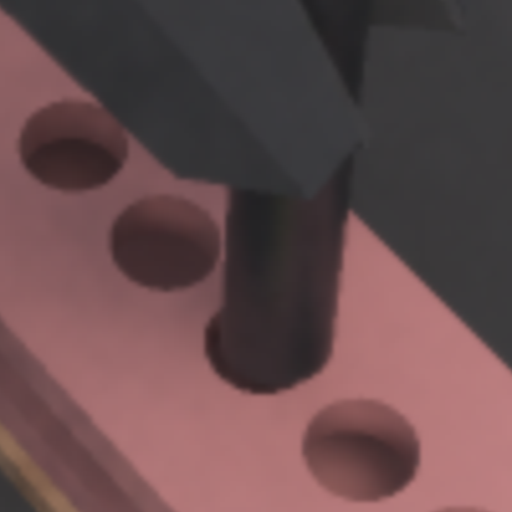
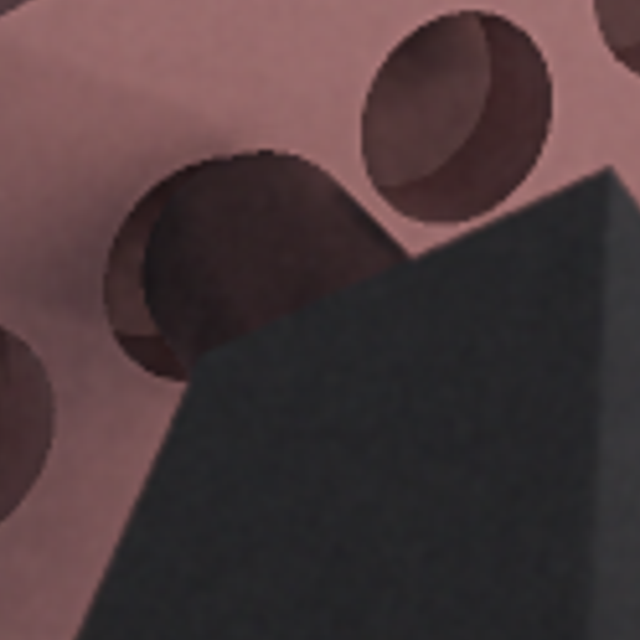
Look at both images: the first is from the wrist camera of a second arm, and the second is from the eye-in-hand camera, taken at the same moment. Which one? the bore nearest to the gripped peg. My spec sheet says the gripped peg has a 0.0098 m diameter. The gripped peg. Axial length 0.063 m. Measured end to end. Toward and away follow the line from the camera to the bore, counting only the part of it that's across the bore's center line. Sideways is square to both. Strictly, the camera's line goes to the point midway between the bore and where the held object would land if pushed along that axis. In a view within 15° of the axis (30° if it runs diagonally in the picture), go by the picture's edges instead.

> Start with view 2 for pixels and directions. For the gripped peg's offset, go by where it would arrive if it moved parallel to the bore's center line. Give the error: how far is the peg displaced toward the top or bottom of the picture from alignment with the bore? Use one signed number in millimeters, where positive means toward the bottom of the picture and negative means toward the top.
-1 mm
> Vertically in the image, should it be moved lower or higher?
Lower
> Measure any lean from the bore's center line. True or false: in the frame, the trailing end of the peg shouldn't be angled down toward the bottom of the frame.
True
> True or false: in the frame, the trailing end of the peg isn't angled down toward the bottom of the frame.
False
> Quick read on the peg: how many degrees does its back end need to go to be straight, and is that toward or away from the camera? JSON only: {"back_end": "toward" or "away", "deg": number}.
{"back_end": "away", "deg": 6}
